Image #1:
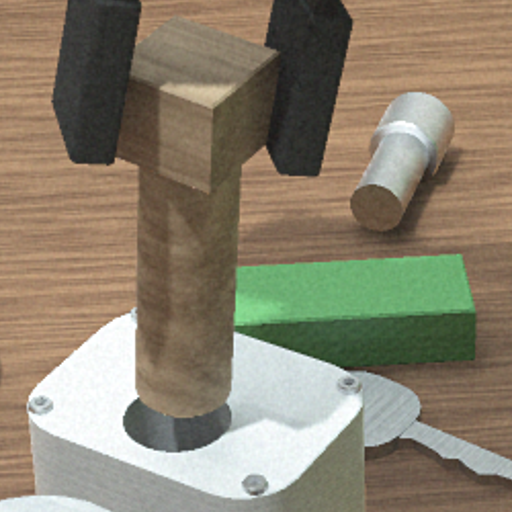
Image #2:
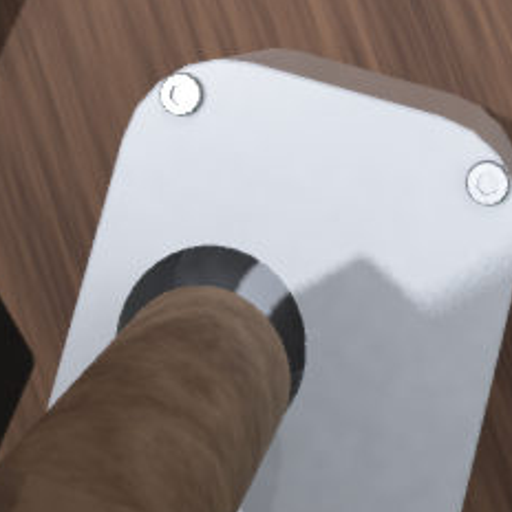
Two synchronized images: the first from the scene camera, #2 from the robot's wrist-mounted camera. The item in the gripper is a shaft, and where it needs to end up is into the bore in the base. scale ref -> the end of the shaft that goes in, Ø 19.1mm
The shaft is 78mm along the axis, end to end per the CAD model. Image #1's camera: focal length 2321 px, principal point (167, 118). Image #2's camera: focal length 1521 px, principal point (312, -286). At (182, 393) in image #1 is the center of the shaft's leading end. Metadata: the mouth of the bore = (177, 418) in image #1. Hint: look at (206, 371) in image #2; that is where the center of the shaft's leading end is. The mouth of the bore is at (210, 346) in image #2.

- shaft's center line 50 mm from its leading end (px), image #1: (189, 185)
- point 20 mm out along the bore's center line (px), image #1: (172, 335)
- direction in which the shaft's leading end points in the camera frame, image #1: [-0.02, 0.84, 0.55]
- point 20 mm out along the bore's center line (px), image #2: (171, 390)
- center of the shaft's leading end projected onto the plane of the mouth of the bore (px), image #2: (216, 358)
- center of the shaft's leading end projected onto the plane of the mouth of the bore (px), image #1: (184, 417)
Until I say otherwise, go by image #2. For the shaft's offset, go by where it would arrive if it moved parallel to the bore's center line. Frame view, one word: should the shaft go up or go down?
up
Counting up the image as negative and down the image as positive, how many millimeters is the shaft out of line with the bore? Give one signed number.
+1.3 mm
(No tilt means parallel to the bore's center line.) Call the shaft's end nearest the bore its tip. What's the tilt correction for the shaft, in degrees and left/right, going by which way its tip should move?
2° left
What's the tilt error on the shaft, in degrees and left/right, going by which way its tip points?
2° right
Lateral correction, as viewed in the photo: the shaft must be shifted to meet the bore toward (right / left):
Left
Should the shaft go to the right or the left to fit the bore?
It should go to the left.
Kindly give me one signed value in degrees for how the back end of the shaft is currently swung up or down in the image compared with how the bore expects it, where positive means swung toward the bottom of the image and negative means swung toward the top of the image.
+5°
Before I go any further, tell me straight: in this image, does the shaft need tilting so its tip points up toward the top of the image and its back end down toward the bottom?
No
